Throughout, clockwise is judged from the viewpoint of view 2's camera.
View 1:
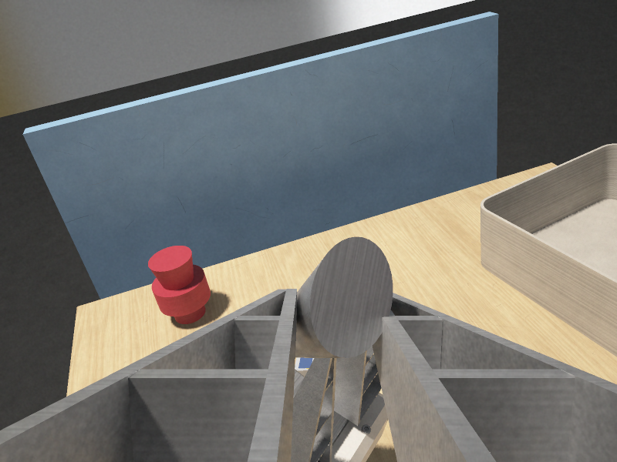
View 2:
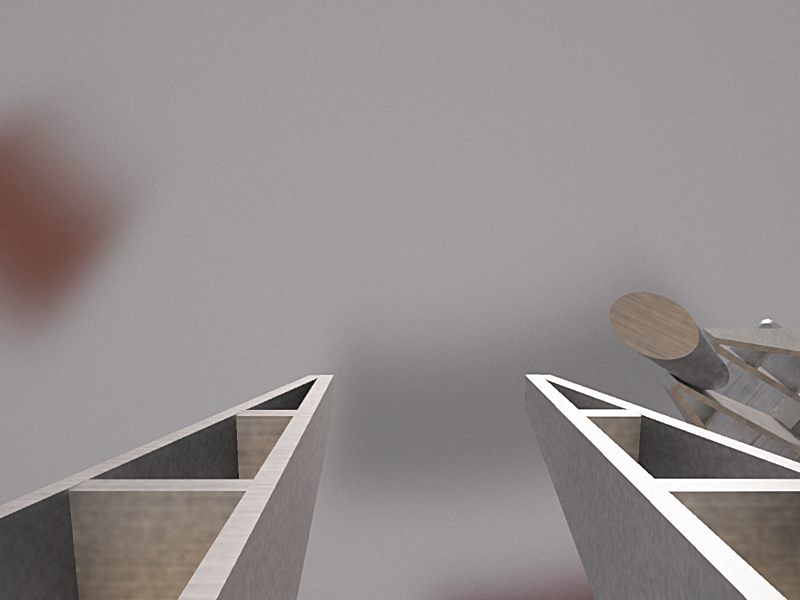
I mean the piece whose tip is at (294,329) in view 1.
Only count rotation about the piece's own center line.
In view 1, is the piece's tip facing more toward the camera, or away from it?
Away
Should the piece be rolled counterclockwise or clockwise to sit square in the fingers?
Clockwise
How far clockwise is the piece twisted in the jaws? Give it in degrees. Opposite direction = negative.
-12
